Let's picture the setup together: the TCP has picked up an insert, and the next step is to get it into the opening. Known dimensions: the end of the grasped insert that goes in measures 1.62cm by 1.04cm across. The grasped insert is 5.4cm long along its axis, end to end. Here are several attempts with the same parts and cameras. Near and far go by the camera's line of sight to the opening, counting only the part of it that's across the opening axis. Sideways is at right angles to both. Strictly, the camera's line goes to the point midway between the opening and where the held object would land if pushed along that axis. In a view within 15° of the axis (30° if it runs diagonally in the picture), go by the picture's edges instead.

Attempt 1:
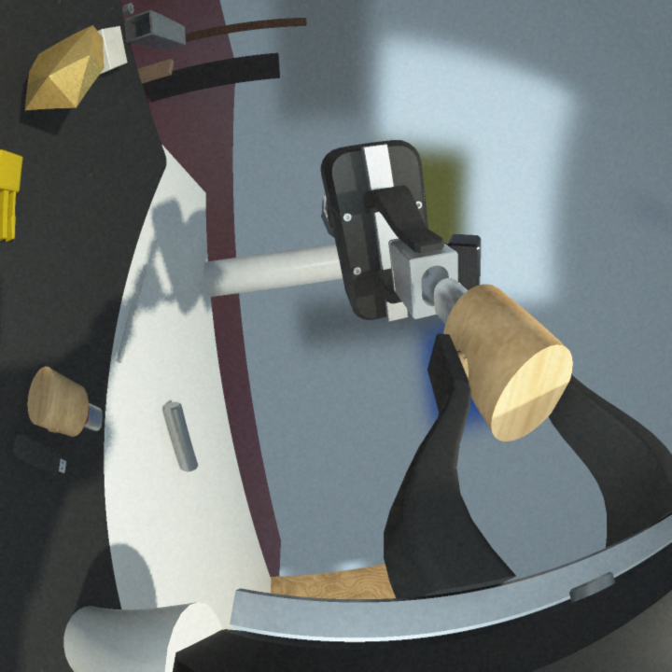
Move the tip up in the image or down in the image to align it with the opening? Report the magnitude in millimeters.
Down, 0.1 mm

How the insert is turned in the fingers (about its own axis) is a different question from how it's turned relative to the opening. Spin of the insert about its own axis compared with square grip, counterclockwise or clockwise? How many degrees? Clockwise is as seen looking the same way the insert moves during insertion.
Counterclockwise, 12 degrees
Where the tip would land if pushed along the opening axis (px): (435, 285)
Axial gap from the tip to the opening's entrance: 10.4 mm

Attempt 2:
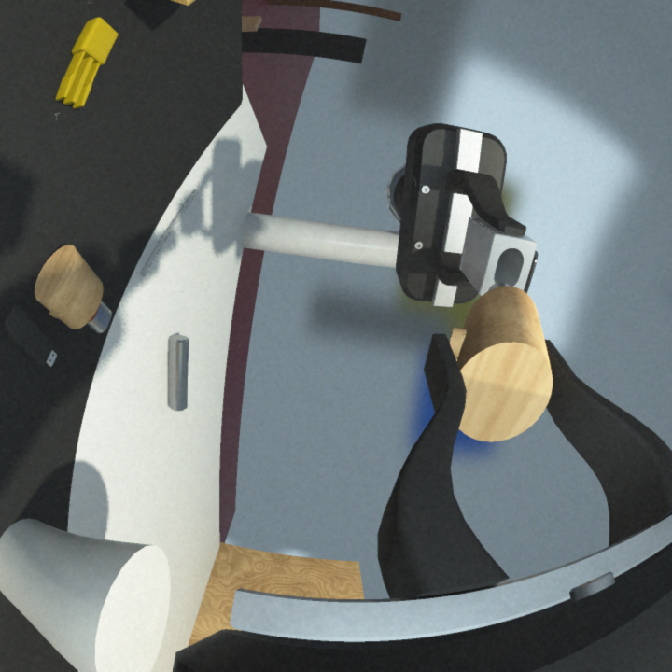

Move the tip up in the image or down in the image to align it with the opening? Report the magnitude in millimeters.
Up, 11.7 mm

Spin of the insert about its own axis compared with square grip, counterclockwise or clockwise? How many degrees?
0 degrees
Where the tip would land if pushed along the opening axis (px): (490, 290)
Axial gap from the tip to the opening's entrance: 8.6 mm

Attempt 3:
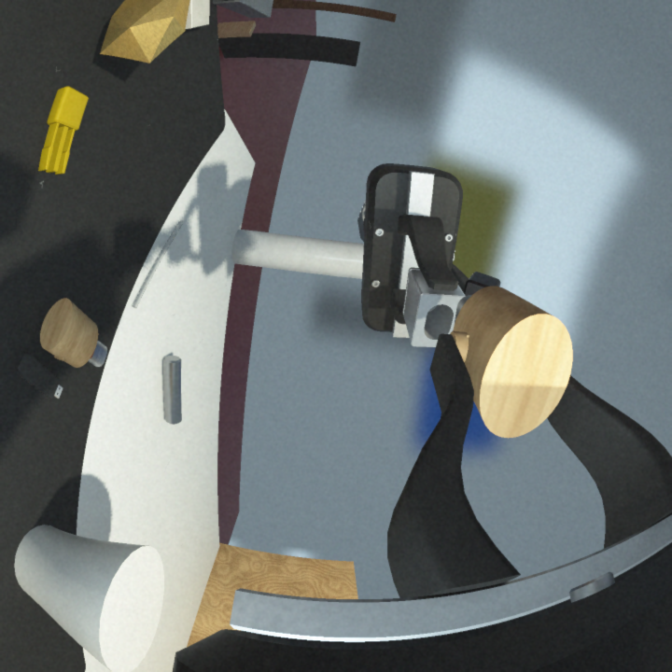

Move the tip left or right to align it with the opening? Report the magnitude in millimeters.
Left, 12.0 mm

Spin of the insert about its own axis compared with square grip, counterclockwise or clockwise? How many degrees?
Clockwise, 1 degree
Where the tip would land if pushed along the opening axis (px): (460, 302)
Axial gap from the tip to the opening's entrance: 10.4 mm

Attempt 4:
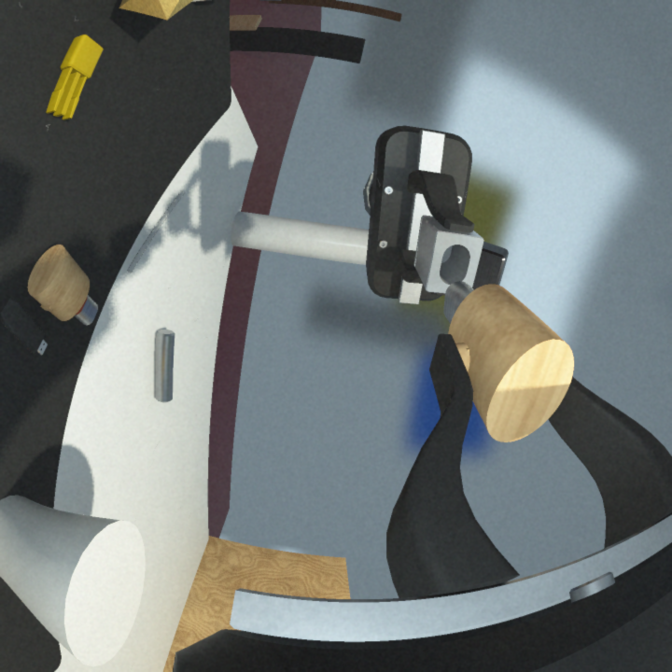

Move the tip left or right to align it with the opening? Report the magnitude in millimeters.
Right, 2.3 mm

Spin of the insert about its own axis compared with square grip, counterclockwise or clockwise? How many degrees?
Counterclockwise, 6 degrees
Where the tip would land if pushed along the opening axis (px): (446, 283)
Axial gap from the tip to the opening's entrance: 14.7 mm

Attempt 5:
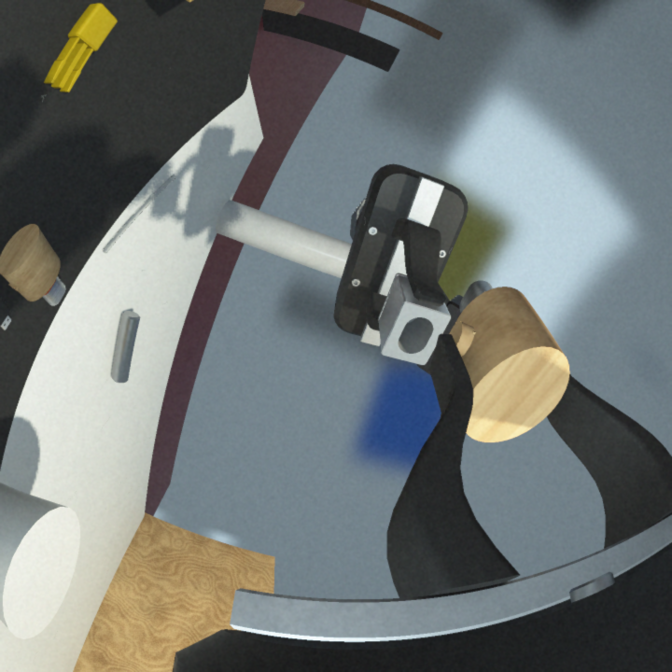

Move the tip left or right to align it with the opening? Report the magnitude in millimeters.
Left, 27.5 mm

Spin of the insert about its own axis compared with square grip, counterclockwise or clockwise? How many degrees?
Clockwise, 16 degrees
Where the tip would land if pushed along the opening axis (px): (475, 297)
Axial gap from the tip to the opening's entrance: 0.8 mm
